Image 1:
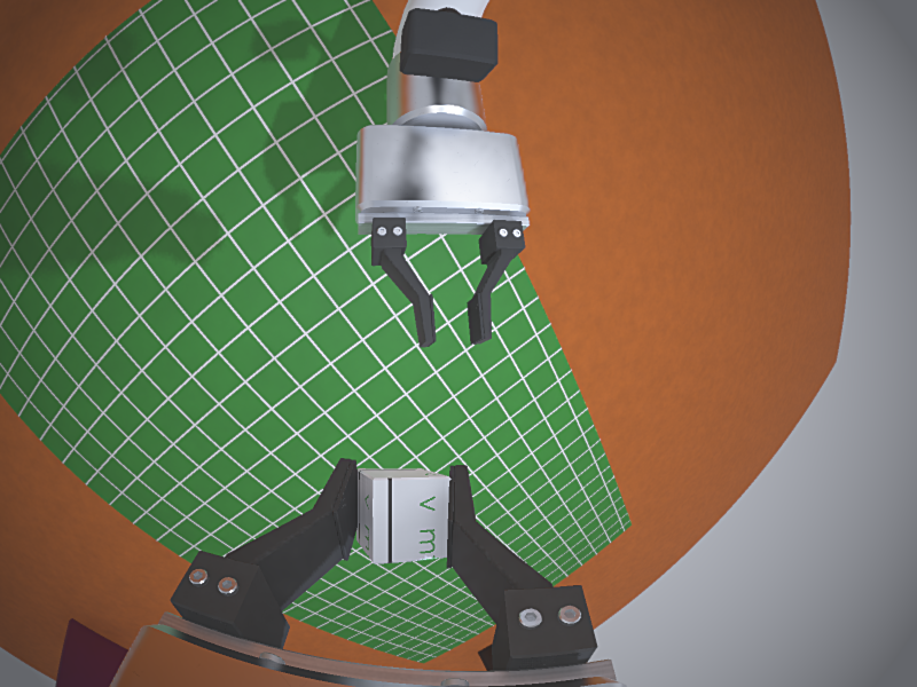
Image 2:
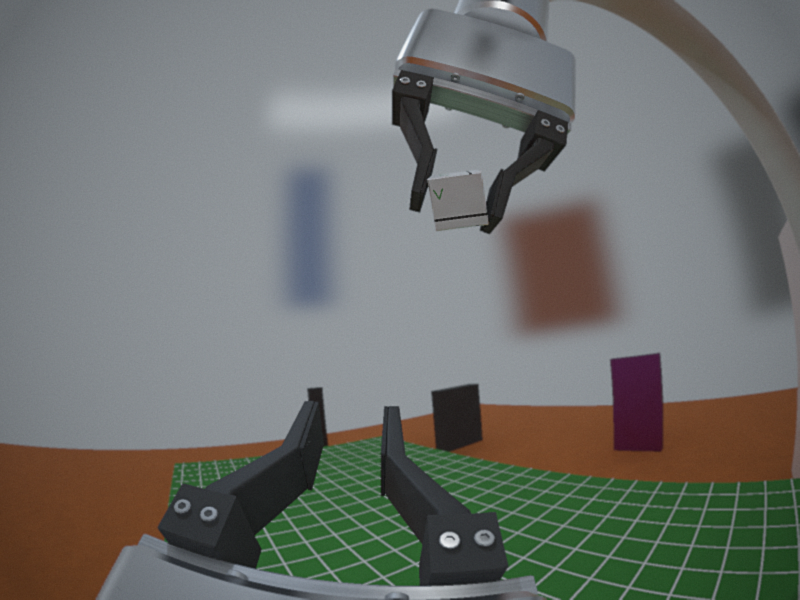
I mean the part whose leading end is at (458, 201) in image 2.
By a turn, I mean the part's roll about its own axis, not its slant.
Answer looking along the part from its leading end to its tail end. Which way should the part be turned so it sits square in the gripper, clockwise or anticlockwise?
clockwise

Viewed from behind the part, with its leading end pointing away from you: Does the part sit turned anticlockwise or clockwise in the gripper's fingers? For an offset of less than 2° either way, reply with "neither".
clockwise
